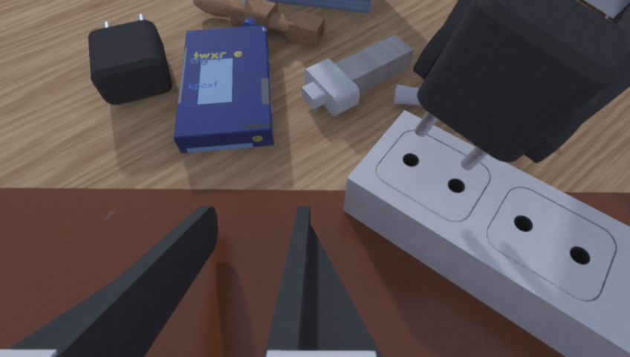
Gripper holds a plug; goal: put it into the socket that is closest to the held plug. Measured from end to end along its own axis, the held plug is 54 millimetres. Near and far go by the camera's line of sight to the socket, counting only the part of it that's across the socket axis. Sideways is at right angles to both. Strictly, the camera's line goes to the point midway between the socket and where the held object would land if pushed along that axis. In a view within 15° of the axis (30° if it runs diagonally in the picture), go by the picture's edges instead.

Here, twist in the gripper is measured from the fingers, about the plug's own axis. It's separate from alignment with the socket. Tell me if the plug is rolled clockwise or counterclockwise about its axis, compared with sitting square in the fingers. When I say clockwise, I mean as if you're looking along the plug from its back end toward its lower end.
Counterclockwise
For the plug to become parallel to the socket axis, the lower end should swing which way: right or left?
Right
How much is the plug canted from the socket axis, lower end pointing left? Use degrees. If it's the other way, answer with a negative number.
+12
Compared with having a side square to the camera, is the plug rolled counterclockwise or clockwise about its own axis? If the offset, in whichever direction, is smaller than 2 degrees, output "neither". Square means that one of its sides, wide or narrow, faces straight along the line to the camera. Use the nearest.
Counterclockwise
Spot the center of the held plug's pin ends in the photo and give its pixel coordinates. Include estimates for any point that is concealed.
(442, 149)
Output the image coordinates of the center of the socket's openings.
(433, 172)
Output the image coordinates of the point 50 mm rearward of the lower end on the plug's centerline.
(546, 30)
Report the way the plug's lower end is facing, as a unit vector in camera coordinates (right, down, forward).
[-0.19, 0.48, 0.85]
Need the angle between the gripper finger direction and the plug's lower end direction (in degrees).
90 degrees
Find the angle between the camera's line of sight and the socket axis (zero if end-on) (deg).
37 degrees
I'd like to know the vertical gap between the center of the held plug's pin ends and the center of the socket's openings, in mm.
14 mm
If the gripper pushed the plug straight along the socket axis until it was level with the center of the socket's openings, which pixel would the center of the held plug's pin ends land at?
(432, 171)
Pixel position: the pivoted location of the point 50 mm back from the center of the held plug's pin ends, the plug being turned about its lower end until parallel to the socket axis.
(501, 20)
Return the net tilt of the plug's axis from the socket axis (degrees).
12 degrees
